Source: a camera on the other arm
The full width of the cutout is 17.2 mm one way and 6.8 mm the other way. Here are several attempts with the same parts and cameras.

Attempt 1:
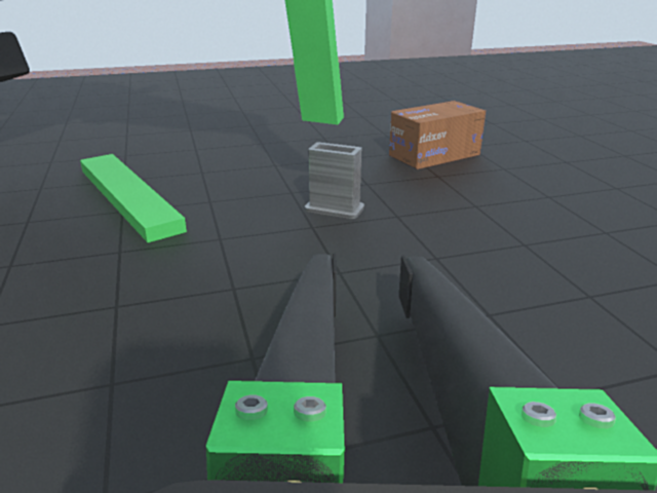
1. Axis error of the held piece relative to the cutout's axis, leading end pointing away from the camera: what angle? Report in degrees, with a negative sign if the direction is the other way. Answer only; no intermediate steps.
13
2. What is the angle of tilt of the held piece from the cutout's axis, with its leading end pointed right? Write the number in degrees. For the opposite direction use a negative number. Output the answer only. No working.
6

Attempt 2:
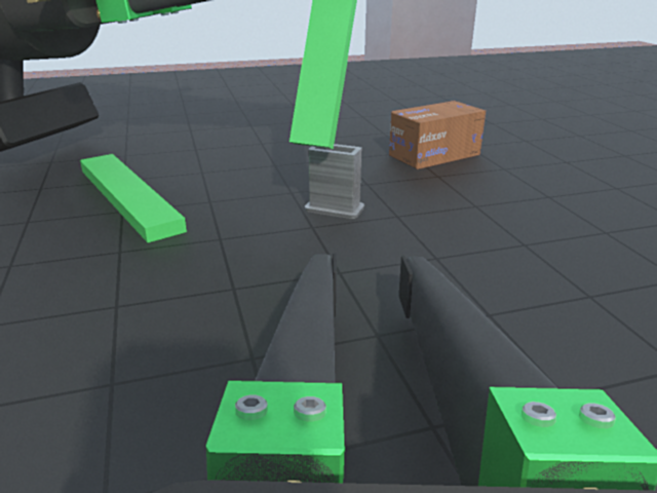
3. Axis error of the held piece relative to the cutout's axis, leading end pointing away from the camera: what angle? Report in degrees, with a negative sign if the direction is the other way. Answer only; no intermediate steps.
-25
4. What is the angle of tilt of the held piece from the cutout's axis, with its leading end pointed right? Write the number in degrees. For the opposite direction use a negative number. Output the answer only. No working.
-9

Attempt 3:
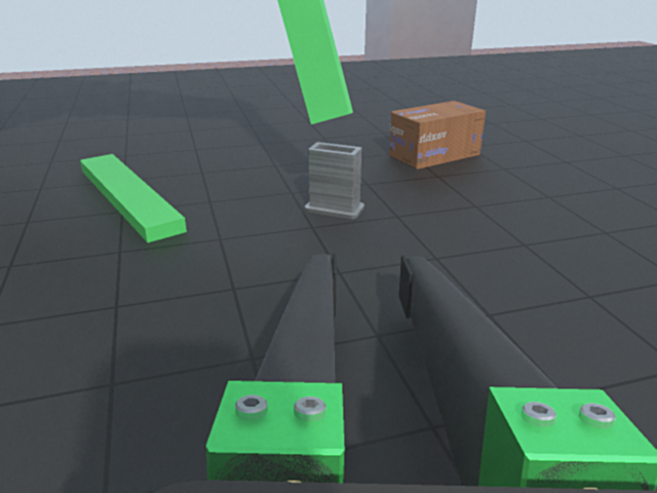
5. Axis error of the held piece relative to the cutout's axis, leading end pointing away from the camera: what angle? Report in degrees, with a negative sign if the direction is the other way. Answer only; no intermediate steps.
-15
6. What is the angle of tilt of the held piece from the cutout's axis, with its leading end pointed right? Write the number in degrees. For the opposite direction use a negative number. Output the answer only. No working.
16

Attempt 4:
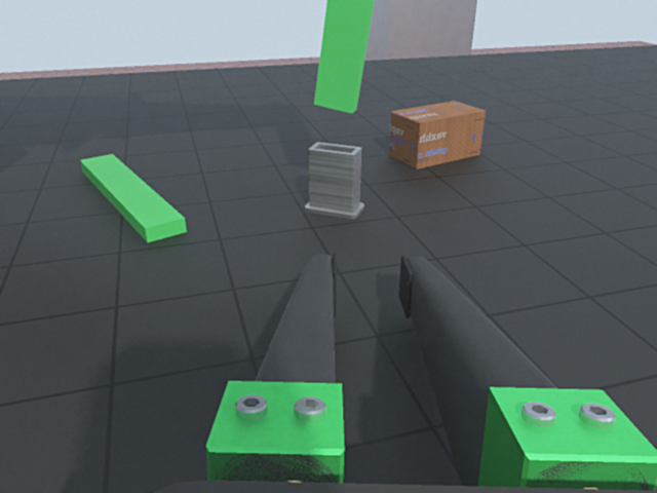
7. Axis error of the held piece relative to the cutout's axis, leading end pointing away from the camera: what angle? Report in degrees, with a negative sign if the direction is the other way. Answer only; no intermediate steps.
2
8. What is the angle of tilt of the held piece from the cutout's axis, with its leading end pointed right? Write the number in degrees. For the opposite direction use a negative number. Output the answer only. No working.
-8

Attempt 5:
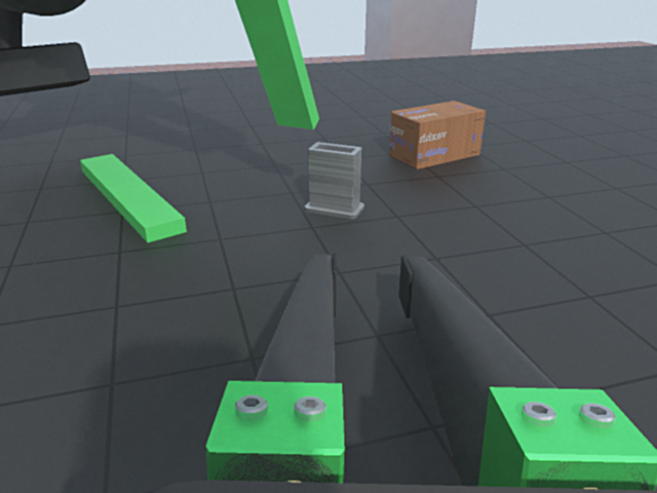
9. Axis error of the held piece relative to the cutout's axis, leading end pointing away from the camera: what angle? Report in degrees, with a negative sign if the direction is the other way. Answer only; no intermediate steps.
27
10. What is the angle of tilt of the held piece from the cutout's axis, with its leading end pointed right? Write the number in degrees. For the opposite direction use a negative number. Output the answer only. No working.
11
